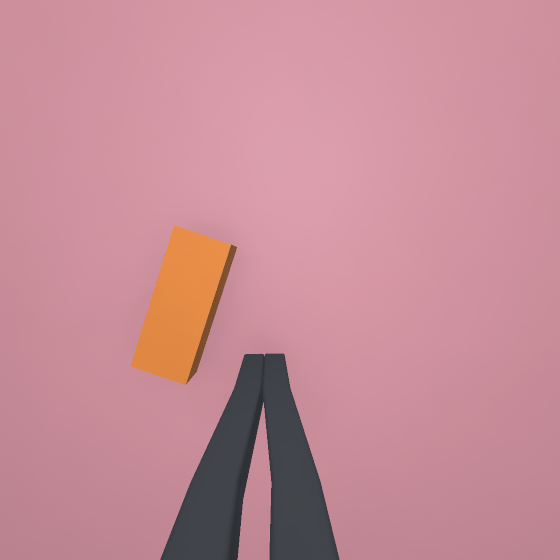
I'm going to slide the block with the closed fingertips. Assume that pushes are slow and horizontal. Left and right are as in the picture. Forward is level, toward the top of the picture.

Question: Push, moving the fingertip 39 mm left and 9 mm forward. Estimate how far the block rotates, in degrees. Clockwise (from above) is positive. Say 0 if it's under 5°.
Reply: 28

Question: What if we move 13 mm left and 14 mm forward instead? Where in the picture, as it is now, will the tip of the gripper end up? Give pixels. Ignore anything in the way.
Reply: (236, 331)
